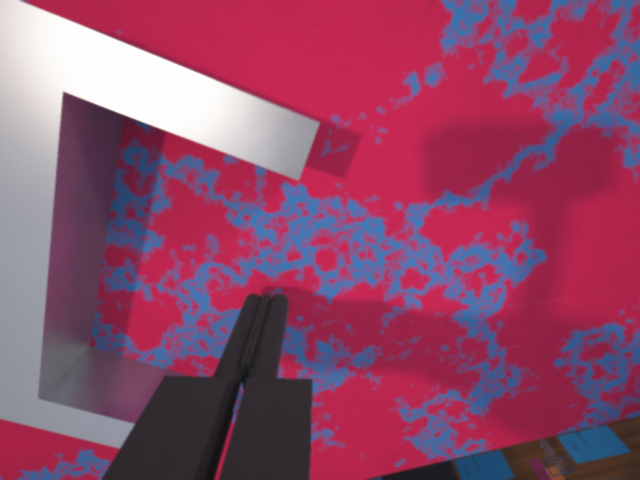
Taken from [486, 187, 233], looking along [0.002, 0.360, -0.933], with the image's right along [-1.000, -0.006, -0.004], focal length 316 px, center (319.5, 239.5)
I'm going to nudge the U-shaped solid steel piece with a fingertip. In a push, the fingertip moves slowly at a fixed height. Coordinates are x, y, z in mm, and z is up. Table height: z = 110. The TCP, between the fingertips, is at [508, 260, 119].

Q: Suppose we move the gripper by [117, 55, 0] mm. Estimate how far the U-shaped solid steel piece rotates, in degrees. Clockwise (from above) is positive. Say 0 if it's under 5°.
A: 18
